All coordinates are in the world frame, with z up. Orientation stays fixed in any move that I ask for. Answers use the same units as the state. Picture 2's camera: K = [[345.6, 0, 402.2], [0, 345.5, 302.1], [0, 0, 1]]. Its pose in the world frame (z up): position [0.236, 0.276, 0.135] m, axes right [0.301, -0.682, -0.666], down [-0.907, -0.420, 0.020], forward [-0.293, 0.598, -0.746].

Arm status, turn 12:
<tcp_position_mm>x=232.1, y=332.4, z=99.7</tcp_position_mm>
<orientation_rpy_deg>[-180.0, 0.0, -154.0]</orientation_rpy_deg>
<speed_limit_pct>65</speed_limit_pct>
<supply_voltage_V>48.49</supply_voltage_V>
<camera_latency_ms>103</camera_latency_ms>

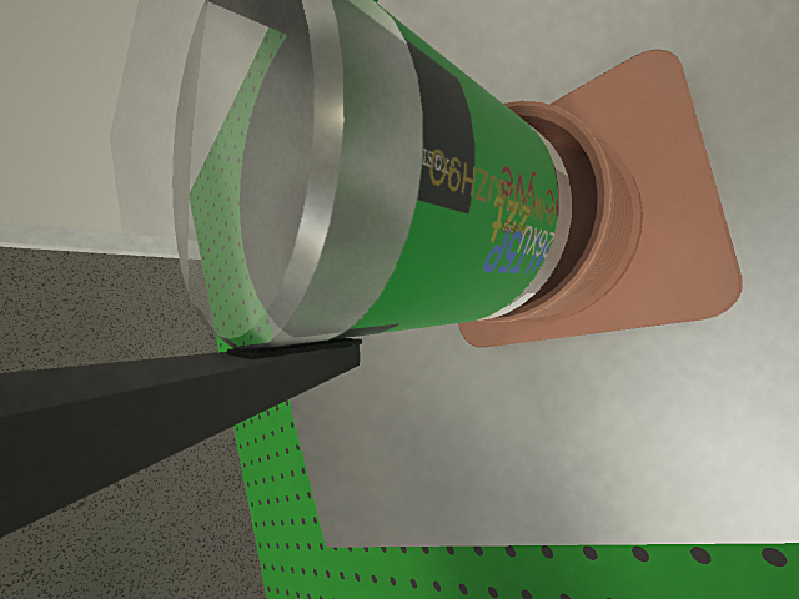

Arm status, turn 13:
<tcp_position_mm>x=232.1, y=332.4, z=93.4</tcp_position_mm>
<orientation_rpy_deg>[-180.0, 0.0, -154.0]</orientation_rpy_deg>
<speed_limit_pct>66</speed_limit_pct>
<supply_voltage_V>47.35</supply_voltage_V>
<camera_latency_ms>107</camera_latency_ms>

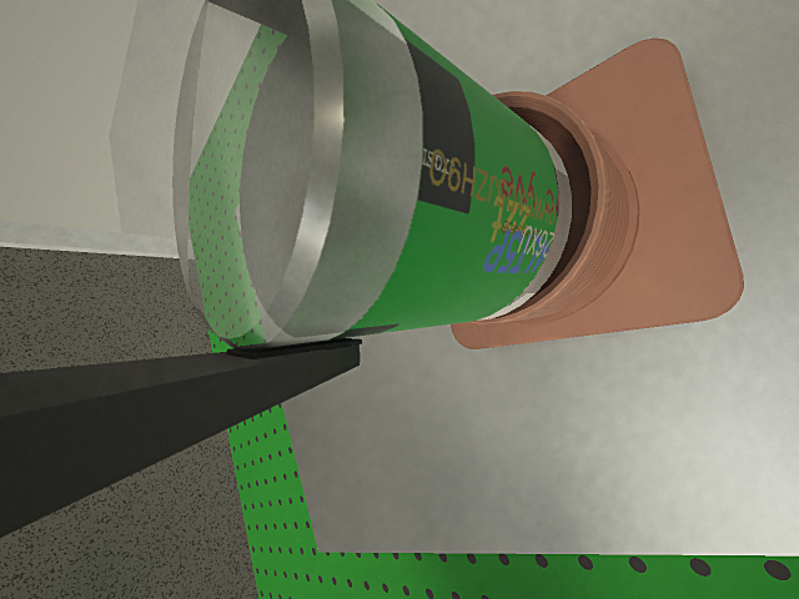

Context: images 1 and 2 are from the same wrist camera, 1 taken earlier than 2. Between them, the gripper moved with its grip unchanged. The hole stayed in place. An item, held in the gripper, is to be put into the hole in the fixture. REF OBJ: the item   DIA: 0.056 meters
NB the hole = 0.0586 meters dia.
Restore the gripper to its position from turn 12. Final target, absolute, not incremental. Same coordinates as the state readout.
x=232.1, y=332.4, z=99.7
